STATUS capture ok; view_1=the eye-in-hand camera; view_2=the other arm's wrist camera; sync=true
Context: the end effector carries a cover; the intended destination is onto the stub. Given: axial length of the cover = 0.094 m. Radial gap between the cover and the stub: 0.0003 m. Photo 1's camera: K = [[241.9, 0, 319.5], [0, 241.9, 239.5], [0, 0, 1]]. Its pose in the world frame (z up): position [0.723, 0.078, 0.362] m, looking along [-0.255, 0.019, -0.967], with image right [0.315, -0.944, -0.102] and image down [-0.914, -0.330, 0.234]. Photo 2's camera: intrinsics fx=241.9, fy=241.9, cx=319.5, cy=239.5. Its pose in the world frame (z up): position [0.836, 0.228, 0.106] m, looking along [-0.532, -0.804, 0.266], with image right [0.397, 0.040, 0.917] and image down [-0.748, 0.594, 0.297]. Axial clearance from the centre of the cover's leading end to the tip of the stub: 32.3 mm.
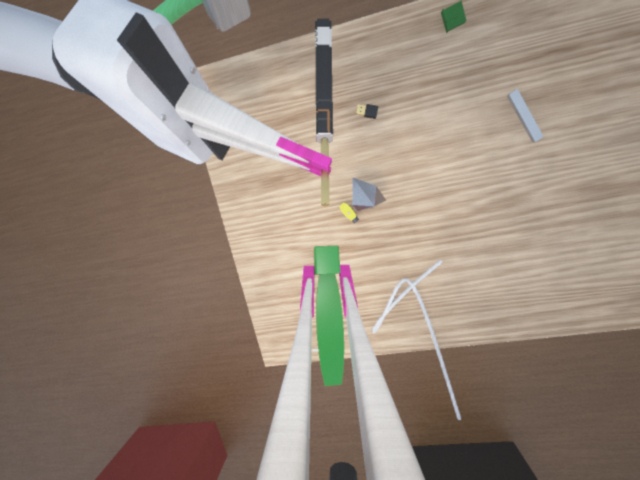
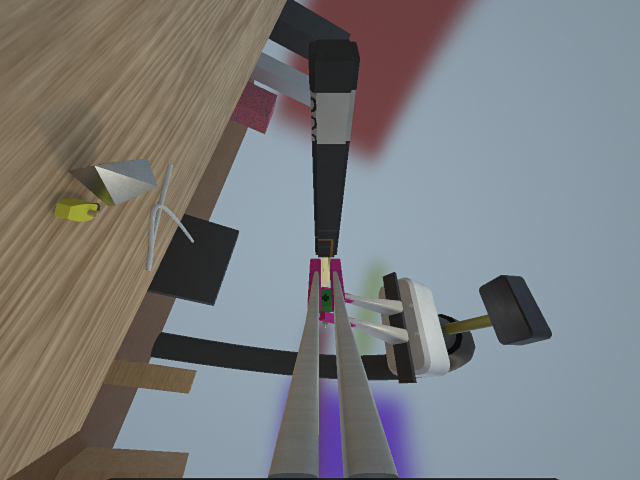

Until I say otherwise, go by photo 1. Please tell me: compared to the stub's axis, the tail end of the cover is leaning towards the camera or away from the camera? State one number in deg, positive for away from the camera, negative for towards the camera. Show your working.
If it were straight, the cover would be seen about 82° from end-on
It's seen about 82° from end-on
Its tail end leans 82 - 82 = 0°
So: 0
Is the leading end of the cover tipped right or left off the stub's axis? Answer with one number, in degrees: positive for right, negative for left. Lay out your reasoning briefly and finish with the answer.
Leading end at (325, 247)
50 mm back along its center line: (329, 317)
If it were straight, that would be at (326, 317)
The difference has a component of 2.9 px right
At about 1.41 px/mm, that's 2.9 / 1.41 = 2.1 mm
Its tail end leans asin(2.1 / 50) = 2° that way, so its leading end points left
So: -2
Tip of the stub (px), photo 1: (325, 206)
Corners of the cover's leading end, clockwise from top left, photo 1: (314, 246), (339, 245), (335, 248), (313, 249)
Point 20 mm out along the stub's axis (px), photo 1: (325, 231)
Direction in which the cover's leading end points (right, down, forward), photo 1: [-0.05, -0.98, 0.17]
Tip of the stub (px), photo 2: (324, 283)
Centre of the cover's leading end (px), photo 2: (325, 297)
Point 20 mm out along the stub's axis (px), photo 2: (324, 292)
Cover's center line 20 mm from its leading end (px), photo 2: (325, 304)
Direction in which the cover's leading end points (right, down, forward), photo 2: [0.00, -0.52, -0.85]
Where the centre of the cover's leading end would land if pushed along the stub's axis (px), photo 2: (326, 284)
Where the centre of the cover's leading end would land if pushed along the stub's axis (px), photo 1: (325, 205)
